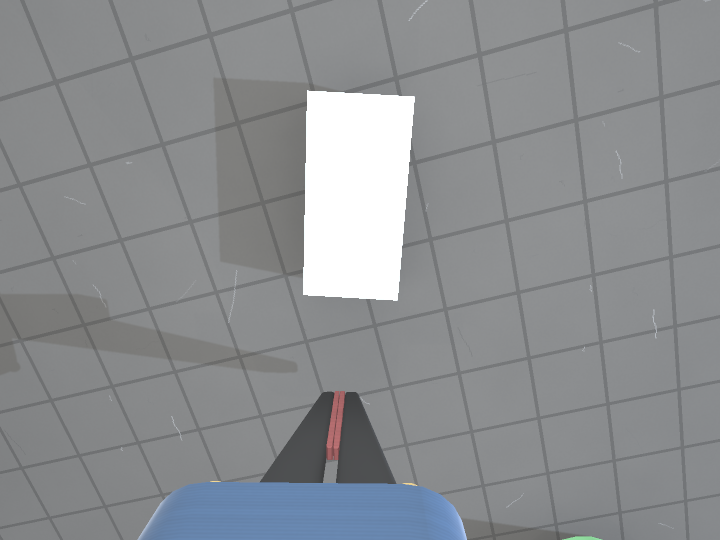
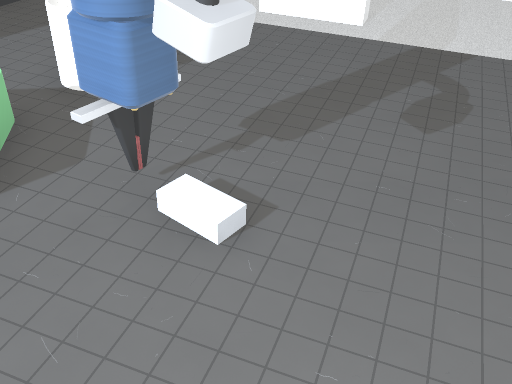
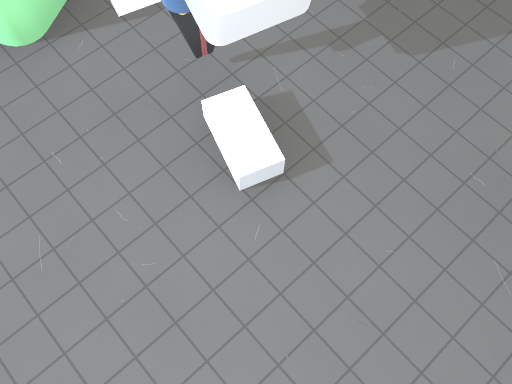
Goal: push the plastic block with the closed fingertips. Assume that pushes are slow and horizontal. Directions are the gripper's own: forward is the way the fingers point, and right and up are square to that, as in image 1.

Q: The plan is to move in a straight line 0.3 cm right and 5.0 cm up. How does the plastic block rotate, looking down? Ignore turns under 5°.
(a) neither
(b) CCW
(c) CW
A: a

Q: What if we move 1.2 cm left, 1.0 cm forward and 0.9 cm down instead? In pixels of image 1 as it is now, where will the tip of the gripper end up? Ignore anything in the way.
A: (311, 402)

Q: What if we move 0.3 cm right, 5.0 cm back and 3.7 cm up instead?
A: (331, 372)

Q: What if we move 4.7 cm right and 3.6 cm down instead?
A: (465, 481)
